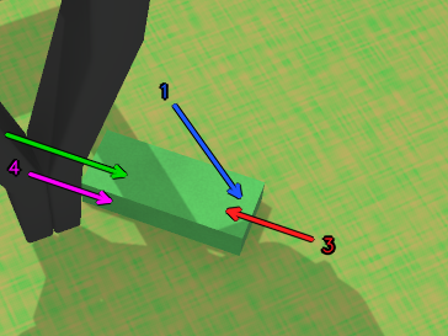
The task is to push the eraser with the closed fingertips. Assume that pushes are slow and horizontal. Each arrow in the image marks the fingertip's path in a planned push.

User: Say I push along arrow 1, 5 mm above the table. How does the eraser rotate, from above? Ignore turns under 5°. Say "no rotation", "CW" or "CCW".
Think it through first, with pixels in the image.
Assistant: The push goes from [174, 105] to [239, 196].
In the image, it goes mostly down.
The center of mass is at [172, 192].
The push's line passes right of the center of mass.
Pushing down, right of the center of mass, turns it clockwise.
Answer: CW
